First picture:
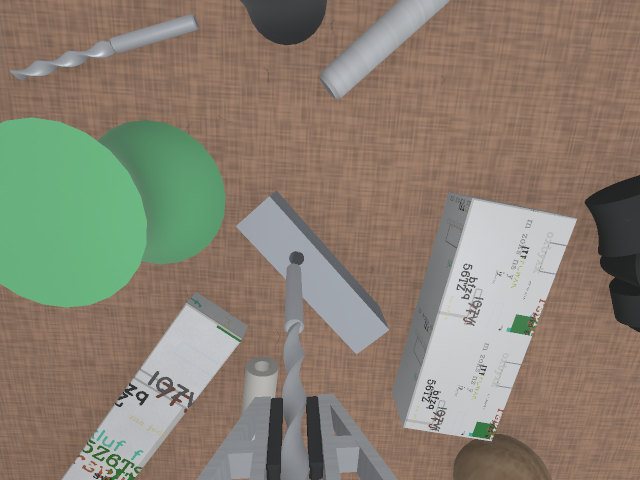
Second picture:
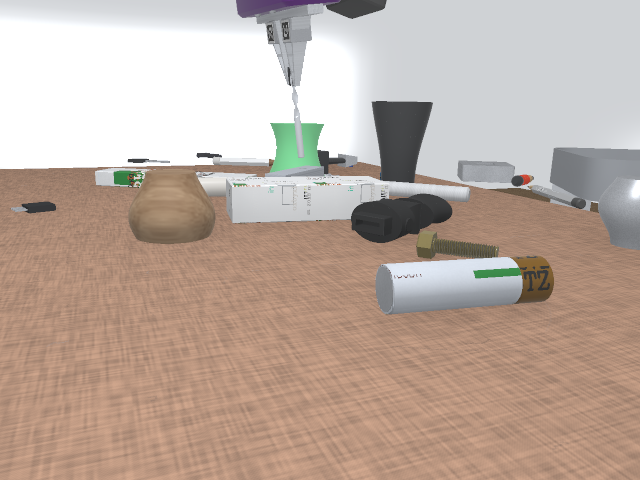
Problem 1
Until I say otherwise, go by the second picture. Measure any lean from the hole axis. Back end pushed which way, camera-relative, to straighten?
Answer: Away from the camera.
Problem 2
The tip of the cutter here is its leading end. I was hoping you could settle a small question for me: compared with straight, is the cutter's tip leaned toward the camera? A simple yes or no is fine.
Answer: No
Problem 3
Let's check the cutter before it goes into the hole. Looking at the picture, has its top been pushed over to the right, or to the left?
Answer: Left
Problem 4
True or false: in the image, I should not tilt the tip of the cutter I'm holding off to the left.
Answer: False
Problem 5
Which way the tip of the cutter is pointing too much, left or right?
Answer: It points too much to the right.
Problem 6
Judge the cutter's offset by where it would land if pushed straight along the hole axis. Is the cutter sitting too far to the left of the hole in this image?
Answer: Yes
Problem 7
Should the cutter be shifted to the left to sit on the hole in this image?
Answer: No
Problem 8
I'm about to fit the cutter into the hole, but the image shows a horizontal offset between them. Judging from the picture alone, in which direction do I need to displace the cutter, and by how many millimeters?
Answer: Right, 2 mm.
